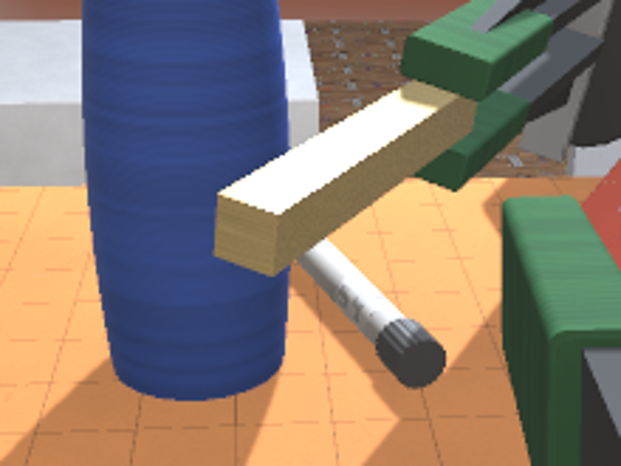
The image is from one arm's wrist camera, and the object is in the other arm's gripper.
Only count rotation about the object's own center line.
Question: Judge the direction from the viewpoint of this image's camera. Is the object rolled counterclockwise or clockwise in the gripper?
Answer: Counterclockwise
